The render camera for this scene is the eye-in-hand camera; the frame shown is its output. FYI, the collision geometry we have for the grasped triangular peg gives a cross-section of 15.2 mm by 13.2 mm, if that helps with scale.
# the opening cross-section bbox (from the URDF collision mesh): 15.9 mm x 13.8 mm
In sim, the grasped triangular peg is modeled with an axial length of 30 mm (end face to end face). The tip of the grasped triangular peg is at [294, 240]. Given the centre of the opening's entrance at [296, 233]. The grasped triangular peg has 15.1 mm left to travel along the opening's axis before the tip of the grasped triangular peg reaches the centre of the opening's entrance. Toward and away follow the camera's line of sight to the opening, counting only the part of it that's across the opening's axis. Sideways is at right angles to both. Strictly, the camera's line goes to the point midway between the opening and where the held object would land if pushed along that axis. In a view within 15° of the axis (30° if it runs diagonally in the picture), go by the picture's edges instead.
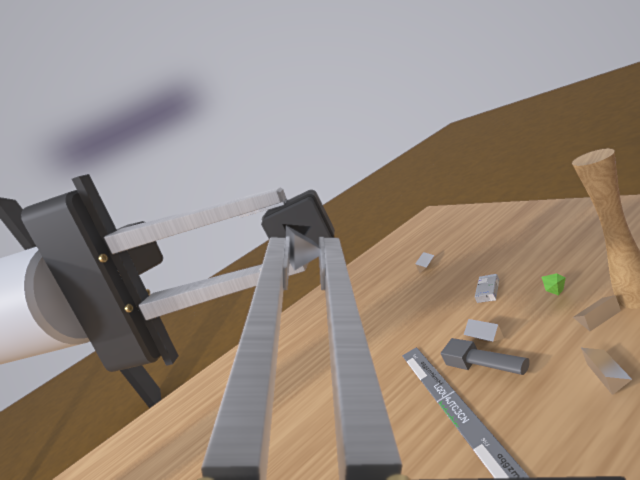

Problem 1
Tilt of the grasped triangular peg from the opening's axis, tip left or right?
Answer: Left

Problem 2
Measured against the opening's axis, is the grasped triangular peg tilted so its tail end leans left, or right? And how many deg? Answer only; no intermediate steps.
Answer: 11.0° right

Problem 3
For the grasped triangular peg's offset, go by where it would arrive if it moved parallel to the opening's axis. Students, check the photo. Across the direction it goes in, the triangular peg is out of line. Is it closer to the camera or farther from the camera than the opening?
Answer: Closer

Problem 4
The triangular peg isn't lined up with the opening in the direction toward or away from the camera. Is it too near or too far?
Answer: Too near

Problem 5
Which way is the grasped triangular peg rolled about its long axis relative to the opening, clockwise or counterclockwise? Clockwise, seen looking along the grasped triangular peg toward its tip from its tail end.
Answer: Clockwise

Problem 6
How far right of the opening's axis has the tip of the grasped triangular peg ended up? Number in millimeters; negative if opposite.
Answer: 0

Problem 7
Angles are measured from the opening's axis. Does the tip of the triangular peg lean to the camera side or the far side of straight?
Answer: It leans to the far side, by 12.2°.

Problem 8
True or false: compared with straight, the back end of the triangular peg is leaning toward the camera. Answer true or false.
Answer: true
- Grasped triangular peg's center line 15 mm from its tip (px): [299, 246]
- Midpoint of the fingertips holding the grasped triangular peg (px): [304, 247]
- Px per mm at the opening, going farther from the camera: 1.8
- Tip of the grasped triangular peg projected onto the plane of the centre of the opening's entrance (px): [297, 232]
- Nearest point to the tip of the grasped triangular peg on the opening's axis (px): [293, 242]
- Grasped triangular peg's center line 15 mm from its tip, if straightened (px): [291, 250]
